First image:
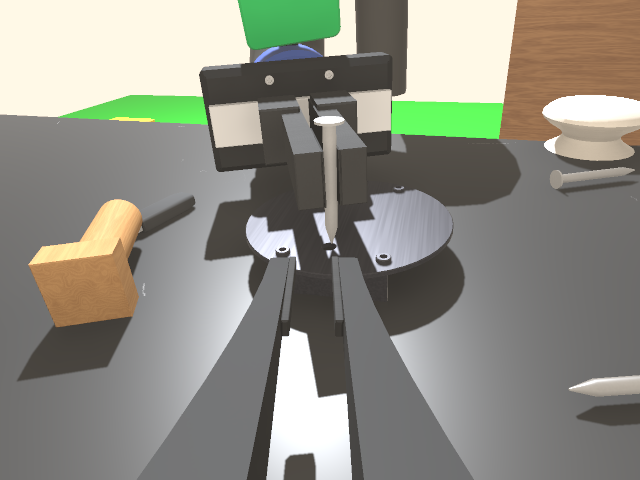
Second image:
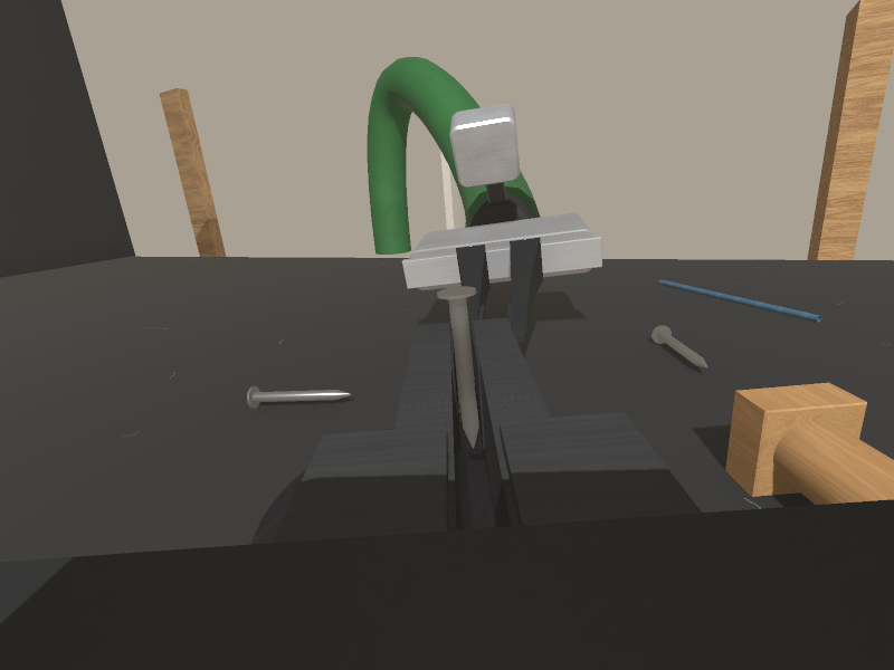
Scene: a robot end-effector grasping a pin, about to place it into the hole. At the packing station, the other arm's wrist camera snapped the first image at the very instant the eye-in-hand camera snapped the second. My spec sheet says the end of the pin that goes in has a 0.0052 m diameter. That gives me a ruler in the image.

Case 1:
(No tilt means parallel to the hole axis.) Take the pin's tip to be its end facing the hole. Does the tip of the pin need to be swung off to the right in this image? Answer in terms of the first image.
Yes.
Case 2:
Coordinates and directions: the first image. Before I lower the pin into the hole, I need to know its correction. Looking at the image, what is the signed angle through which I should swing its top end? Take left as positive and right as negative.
2°
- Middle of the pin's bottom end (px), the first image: (331, 243)
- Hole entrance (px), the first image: (329, 246)
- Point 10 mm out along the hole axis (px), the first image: (327, 225)
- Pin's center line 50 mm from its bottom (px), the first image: (329, 126)
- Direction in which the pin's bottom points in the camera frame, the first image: [0.03, 0.88, 0.48]
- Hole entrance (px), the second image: (477, 454)
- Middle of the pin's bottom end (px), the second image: (473, 447)
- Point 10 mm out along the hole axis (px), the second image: (475, 427)
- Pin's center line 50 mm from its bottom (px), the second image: (457, 299)
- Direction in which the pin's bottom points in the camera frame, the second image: [0.11, 0.94, 0.31]
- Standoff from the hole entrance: 2 mm
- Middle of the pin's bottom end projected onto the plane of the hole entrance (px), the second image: (473, 452)
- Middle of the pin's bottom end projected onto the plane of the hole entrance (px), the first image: (332, 247)
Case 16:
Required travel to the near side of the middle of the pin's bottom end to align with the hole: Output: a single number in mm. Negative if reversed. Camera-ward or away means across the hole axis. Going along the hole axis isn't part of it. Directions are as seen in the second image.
1
